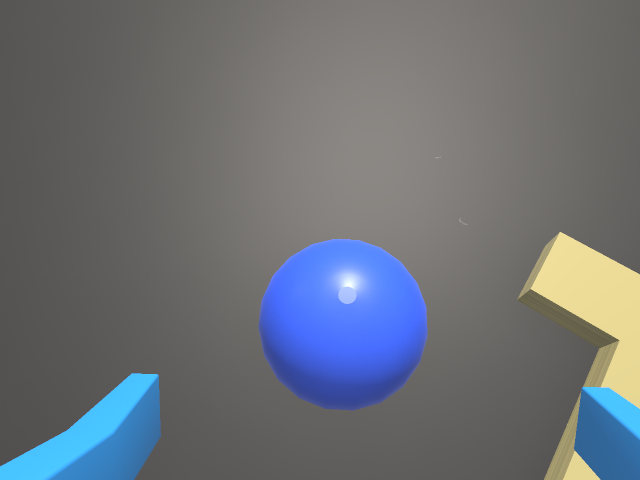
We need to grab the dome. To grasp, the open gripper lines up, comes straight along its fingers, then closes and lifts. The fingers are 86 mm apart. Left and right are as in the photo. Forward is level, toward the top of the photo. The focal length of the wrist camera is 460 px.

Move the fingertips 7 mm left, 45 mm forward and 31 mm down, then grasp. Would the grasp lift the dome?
No.
